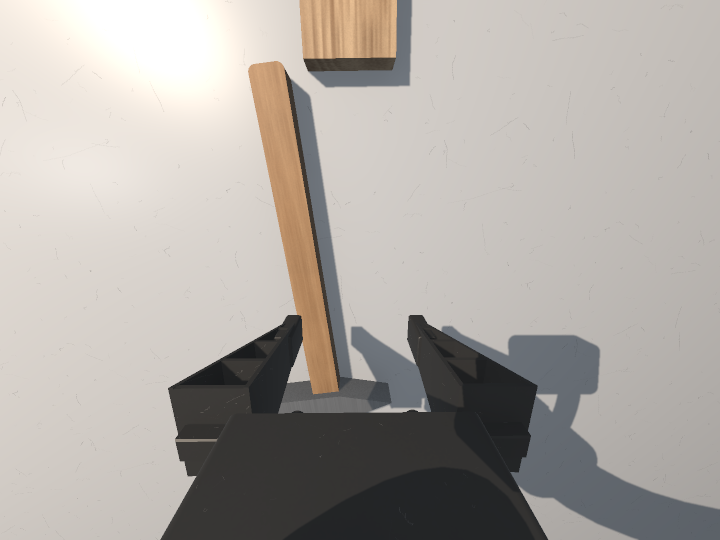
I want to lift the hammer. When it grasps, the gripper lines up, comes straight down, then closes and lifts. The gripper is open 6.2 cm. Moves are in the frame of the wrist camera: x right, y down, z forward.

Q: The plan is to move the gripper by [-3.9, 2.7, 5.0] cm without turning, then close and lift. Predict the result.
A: It's held firmly, and lifts cleanly.

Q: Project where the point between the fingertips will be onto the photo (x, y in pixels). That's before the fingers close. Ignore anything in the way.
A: [306, 348]

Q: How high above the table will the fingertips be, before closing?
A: 1.0 cm

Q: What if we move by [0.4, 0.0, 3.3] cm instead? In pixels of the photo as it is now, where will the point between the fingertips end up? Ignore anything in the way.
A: [361, 317]

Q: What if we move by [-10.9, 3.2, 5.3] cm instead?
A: [219, 353]

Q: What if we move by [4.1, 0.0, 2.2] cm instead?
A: [417, 320]

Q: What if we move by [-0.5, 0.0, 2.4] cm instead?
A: [348, 320]
